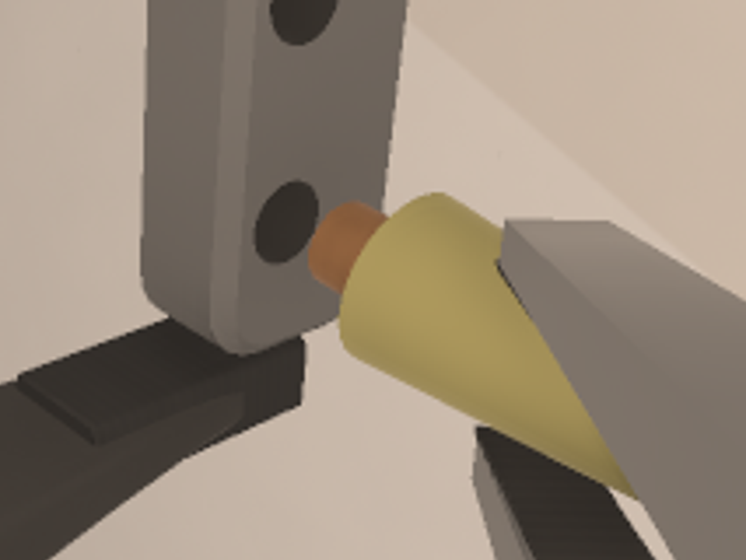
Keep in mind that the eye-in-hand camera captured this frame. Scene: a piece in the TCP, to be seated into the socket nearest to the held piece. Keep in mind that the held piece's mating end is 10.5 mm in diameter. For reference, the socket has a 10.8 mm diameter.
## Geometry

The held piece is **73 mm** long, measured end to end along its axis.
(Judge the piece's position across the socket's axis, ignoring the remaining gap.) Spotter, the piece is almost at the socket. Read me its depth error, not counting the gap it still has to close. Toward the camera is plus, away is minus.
-1 mm
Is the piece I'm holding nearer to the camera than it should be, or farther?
It's farther than it should be.
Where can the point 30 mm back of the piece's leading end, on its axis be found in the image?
(552, 364)
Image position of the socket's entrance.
(286, 223)
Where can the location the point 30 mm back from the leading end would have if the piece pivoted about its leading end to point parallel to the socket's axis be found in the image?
(554, 343)
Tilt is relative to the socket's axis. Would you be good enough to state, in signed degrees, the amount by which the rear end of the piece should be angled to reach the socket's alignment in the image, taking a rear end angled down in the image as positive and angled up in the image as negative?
-4°
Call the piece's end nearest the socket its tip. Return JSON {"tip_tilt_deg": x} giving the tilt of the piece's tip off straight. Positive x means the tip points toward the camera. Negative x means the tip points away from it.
{"tip_tilt_deg": 4}
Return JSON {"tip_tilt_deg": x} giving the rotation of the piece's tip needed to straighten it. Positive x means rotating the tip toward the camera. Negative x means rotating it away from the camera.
{"tip_tilt_deg": -4}
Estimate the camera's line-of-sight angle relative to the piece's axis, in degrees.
57°
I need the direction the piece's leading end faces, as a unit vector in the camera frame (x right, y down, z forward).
[-0.63, -0.44, 0.65]
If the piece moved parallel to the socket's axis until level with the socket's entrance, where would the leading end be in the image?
(295, 220)
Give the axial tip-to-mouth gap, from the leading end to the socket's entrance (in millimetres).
7 mm
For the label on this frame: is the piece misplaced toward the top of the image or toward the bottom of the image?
Top
